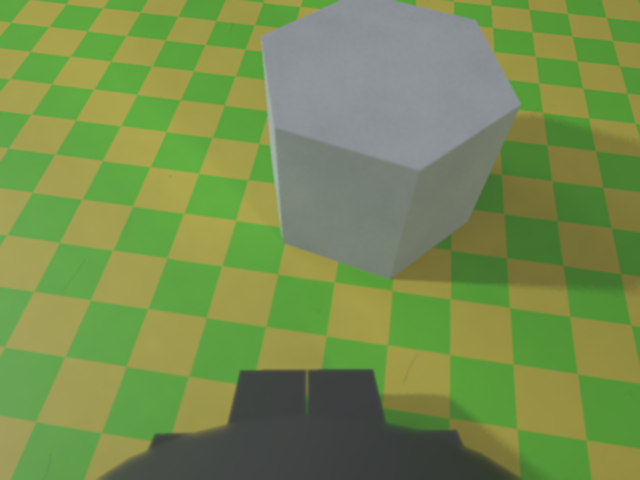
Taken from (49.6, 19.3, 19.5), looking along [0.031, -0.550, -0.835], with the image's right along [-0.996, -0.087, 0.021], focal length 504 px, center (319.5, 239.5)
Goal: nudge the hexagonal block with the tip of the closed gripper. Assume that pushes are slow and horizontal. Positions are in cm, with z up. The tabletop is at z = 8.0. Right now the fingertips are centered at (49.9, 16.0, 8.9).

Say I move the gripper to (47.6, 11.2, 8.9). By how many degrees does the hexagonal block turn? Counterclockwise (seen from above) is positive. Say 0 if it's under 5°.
23
